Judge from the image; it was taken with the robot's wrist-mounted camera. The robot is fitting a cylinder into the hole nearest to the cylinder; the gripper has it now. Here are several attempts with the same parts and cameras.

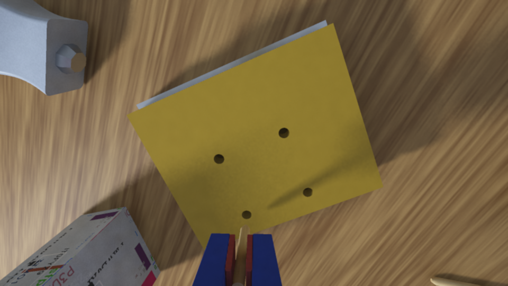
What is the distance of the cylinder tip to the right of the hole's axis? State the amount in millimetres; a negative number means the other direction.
-0.1

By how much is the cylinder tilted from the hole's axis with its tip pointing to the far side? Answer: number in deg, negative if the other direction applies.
-1
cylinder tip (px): [245, 226]

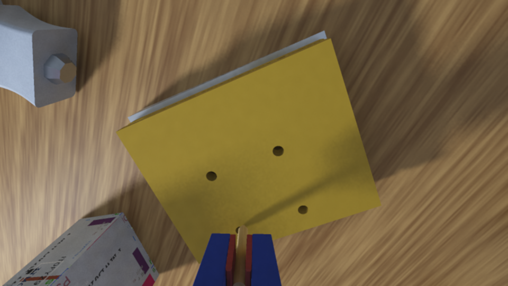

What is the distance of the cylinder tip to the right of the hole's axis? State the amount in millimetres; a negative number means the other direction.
+1.2

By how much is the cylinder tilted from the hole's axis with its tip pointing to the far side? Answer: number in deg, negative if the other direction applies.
+3
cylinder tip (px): [243, 226]

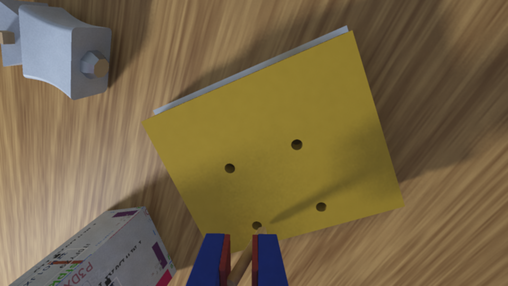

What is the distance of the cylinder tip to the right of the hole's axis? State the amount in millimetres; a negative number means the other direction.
+3.7

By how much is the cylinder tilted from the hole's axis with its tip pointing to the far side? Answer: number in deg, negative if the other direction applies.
-3
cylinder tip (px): [264, 228]

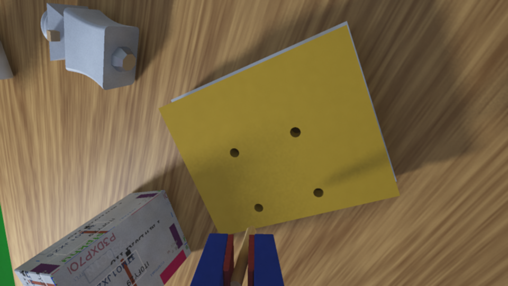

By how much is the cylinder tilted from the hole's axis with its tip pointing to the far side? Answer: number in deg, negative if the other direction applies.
+2
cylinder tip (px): [252, 227]

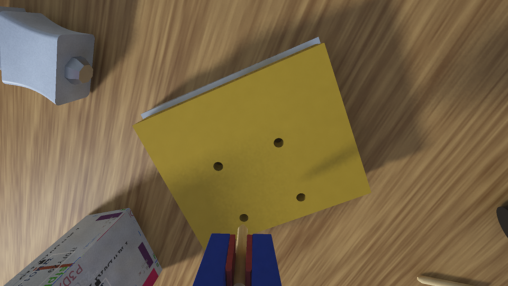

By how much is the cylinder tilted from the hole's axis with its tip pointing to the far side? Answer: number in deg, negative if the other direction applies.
-1
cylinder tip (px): [242, 225]
